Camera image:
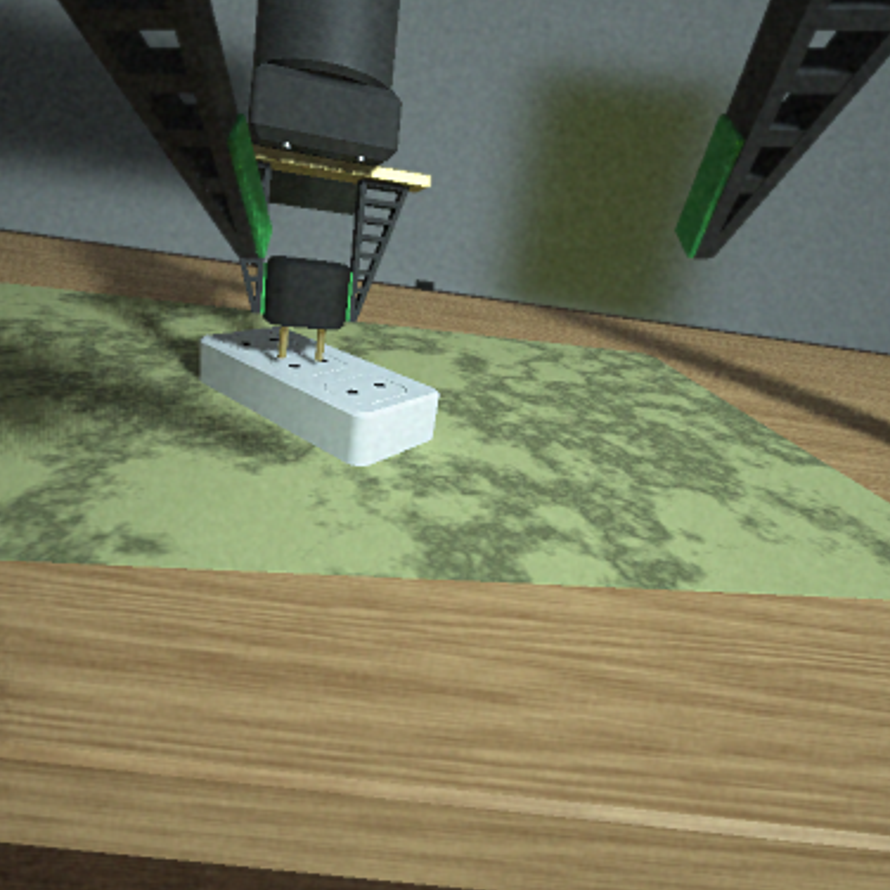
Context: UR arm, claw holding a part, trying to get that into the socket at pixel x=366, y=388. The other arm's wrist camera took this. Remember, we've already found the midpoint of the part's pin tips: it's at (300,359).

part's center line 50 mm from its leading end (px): (310,263)
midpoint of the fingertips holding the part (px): (304,317)
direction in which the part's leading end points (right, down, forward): [-0.15, 0.95, 0.27]
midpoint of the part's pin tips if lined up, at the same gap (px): (367,382)
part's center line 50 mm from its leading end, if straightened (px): (308,263)
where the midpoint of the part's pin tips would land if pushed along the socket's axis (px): (299,365)
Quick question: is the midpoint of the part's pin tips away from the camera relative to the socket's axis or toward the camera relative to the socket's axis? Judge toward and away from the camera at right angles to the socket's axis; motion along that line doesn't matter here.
away
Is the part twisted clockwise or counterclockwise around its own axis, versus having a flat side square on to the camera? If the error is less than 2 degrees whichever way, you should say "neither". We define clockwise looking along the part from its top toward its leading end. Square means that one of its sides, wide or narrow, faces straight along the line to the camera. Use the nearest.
counterclockwise
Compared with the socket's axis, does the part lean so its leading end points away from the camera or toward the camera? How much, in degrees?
toward, 2 degrees
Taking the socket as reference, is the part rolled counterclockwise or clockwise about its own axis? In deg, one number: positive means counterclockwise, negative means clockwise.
-34
